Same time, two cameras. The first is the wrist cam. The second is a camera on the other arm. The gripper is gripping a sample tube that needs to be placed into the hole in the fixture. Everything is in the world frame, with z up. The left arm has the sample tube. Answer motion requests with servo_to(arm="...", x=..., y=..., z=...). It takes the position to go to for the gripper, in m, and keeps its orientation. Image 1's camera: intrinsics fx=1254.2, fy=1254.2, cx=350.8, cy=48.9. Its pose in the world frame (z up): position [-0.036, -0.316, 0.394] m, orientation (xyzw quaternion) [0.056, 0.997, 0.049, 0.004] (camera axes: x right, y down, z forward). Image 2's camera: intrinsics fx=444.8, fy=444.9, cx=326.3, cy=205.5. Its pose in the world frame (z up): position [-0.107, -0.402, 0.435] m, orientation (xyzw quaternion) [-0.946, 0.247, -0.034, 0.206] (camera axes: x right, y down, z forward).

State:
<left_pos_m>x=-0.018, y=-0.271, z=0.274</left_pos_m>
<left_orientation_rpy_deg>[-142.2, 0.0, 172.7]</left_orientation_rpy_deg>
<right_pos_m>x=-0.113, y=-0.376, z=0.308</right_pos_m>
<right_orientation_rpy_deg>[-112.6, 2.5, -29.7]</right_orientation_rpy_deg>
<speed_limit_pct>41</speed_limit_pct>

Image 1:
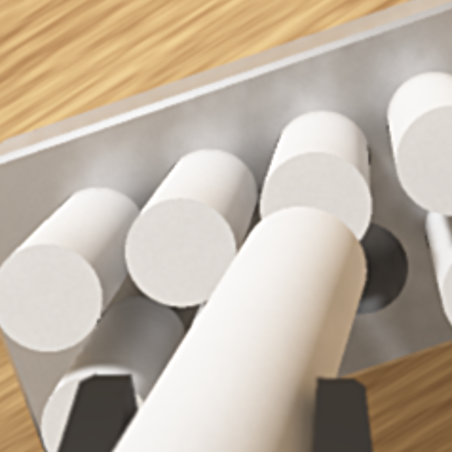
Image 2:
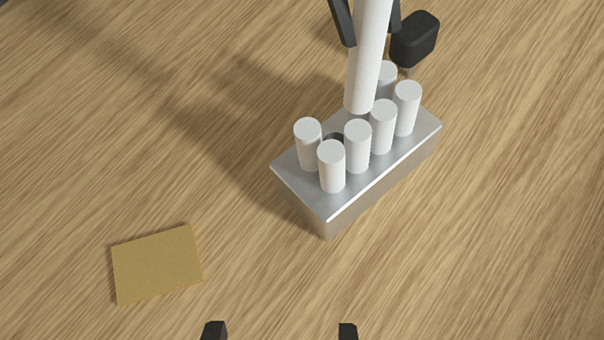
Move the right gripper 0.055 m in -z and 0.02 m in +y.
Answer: servo_to(arm="right", x=-0.113, y=-0.356, z=0.253)

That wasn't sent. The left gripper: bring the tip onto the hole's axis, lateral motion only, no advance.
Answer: servo_to(arm="left", x=-0.024, y=-0.253, z=0.274)
